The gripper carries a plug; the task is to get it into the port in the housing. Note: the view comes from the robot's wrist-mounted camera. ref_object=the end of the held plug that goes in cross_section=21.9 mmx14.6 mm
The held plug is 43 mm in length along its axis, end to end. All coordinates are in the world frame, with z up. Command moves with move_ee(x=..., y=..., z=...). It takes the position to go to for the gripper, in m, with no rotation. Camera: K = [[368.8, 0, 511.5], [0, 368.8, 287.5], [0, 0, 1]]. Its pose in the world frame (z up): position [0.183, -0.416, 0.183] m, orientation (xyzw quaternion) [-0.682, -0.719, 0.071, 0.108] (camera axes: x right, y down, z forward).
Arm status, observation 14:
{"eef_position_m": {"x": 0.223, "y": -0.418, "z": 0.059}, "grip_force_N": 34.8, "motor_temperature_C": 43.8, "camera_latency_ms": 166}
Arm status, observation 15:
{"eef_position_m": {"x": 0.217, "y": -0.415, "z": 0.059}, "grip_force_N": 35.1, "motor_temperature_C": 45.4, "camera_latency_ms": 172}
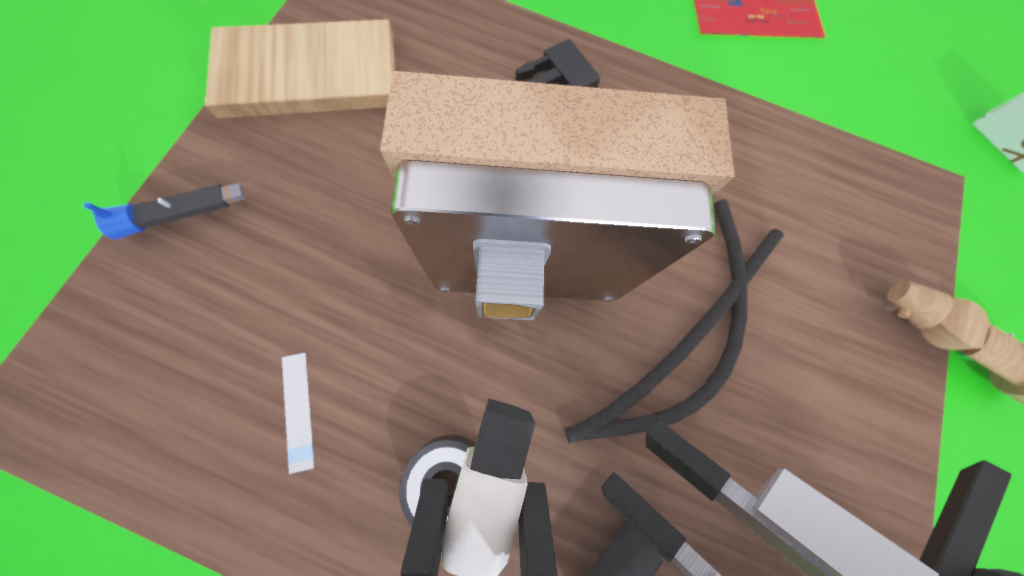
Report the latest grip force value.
35.1 N

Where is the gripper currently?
{"x": 0.217, "y": -0.415, "z": 0.059}

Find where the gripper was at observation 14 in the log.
{"x": 0.223, "y": -0.418, "z": 0.059}
